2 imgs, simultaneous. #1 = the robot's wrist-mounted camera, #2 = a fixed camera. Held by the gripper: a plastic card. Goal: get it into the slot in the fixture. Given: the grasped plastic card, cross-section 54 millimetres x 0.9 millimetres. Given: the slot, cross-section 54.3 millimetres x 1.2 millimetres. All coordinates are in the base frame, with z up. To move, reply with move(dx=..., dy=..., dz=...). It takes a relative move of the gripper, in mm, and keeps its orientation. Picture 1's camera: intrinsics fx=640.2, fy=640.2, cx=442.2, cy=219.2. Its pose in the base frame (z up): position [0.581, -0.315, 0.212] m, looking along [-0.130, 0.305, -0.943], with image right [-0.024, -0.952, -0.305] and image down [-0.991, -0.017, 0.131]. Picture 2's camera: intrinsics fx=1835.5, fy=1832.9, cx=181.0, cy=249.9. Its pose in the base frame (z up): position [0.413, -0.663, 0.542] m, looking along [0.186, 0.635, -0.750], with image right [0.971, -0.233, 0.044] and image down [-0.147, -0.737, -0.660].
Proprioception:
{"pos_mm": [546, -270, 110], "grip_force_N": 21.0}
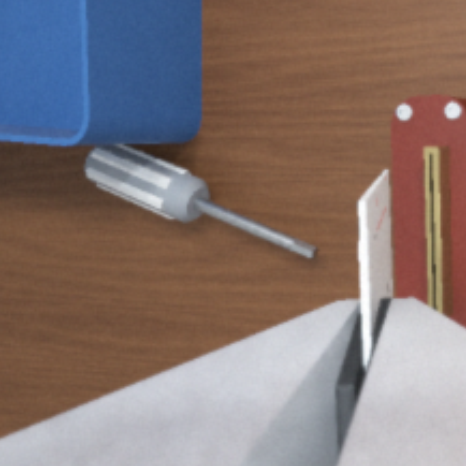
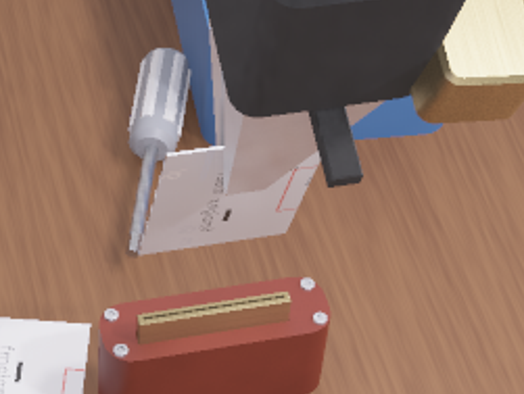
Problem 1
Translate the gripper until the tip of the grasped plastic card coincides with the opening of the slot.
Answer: move(dx=3, dy=0, dz=-37)
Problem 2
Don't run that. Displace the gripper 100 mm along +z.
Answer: move(dx=0, dy=0, dz=100)
